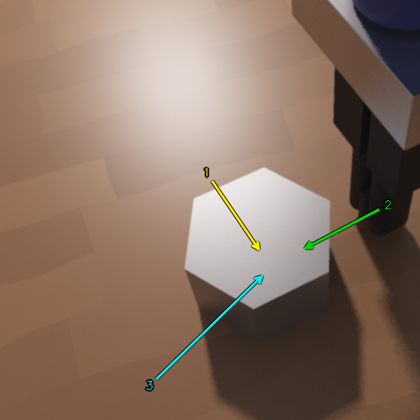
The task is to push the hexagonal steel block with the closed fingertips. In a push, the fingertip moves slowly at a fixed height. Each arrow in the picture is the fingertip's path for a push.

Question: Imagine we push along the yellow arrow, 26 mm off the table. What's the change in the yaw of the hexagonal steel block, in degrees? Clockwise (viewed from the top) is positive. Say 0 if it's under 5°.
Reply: 0
